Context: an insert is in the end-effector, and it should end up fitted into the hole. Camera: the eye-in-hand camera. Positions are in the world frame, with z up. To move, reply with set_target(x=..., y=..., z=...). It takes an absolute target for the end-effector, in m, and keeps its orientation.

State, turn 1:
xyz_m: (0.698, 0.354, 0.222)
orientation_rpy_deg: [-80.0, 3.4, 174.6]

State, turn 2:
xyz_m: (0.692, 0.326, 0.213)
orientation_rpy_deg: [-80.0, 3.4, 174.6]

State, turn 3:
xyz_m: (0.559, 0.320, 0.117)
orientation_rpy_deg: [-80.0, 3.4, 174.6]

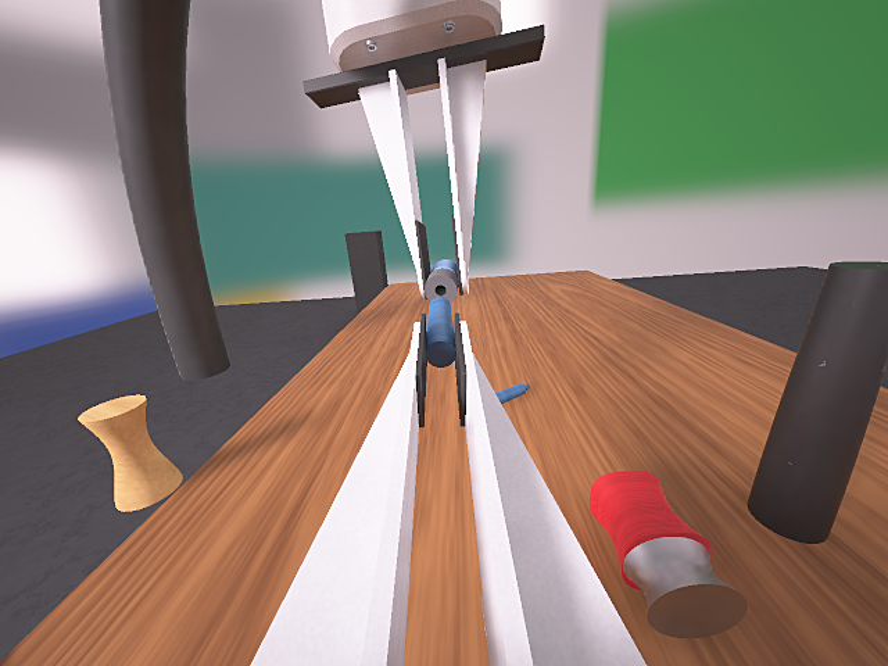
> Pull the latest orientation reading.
[-80.0, 3.4, 174.6]
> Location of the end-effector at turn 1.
(0.698, 0.354, 0.222)
